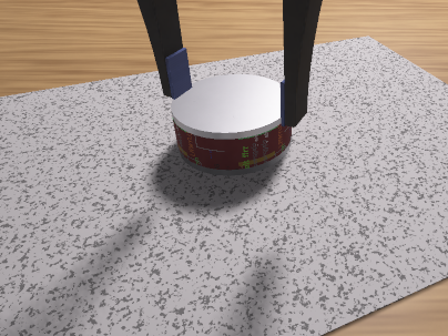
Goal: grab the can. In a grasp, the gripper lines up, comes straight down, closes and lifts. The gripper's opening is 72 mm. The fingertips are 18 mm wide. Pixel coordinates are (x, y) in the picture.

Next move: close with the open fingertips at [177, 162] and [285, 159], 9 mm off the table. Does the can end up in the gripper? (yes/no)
no
